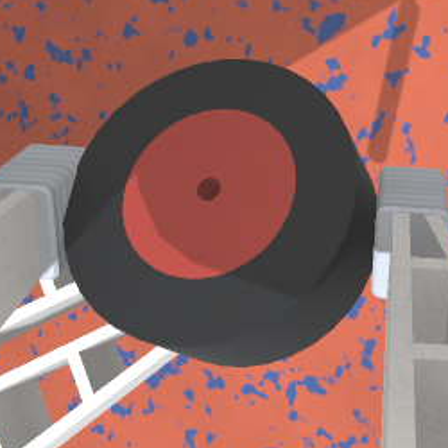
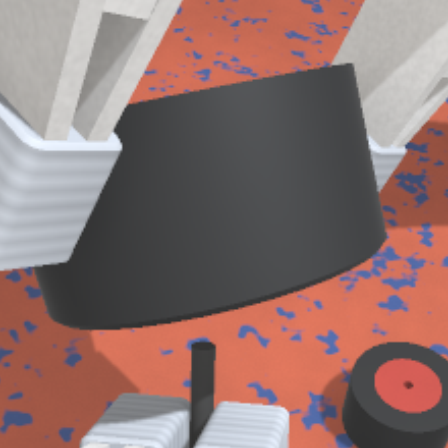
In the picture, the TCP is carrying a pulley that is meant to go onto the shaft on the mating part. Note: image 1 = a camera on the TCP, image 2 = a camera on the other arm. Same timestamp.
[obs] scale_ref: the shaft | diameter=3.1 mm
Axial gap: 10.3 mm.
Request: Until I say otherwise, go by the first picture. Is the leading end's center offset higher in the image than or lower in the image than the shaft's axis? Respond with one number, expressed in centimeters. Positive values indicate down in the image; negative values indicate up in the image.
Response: 0.25
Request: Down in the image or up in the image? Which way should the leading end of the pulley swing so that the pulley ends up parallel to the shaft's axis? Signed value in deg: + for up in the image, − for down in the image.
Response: 16
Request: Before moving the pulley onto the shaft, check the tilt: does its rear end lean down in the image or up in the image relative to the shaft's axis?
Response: up
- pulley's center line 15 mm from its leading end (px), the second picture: [193, 154]
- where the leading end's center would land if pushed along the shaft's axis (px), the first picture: [269, 233]
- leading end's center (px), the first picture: [256, 233]
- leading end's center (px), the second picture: [224, 273]
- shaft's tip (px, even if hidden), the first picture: [267, 219]
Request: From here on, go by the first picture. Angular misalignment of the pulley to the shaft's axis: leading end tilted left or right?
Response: right
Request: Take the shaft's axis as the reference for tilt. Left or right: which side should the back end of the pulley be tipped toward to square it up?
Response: Right
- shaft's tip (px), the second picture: [203, 345]
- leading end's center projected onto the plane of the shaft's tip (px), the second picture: [221, 349]
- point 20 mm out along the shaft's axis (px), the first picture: [239, 215]
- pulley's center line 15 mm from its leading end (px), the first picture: [225, 204]
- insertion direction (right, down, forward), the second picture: [-0.10, 0.94, 0.33]
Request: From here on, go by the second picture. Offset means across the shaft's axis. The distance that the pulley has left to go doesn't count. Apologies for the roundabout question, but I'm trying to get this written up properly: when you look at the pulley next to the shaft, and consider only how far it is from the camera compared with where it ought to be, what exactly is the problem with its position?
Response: It's too close to the camera
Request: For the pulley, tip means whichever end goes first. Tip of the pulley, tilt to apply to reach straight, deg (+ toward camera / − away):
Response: -5°
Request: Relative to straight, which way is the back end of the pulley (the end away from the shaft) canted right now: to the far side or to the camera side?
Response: Far side
